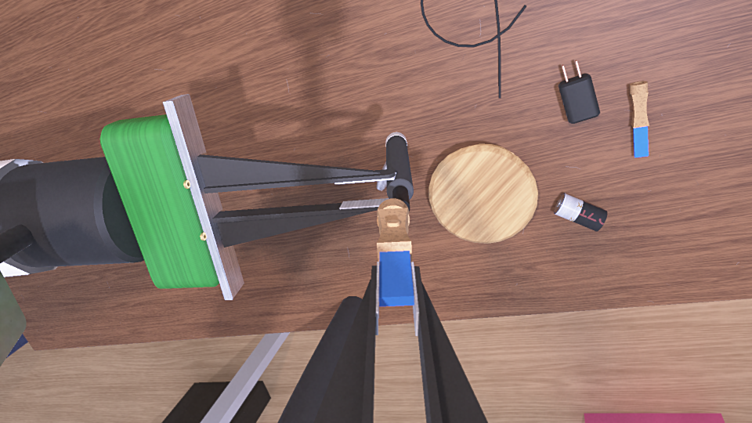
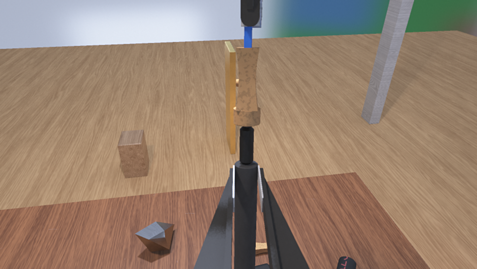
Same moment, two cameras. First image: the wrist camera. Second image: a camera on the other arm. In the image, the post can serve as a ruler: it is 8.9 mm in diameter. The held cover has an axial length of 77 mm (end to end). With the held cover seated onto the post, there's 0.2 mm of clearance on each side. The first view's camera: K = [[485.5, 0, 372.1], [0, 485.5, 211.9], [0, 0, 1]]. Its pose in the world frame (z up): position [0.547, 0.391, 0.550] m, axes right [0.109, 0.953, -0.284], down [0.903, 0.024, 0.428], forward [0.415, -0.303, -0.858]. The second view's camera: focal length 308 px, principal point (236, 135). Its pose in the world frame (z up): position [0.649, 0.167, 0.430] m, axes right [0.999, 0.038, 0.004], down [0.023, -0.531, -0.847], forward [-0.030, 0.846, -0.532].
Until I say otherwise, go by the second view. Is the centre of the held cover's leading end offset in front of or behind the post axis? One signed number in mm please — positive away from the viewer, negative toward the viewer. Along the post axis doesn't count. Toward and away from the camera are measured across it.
-4.4

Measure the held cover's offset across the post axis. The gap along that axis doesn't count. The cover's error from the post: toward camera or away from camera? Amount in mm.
Toward camera, 4.4 mm.

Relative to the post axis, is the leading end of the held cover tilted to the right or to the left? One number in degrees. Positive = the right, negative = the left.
0

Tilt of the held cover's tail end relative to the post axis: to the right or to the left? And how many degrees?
0°
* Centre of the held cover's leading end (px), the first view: (393, 212)
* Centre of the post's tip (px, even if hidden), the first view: (401, 209)
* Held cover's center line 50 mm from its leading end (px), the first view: (395, 263)
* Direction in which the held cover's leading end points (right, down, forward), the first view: [0.02, -0.41, 0.91]
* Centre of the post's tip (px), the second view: (246, 126)
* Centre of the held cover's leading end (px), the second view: (246, 123)
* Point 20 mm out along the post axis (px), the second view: (247, 93)
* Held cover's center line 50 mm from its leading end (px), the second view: (248, 35)
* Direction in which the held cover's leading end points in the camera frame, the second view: [-0.01, 0.96, 0.29]
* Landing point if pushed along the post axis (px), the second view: (246, 128)
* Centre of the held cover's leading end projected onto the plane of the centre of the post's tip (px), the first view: (392, 210)

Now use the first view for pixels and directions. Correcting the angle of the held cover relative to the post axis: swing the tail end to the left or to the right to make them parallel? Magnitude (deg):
0°
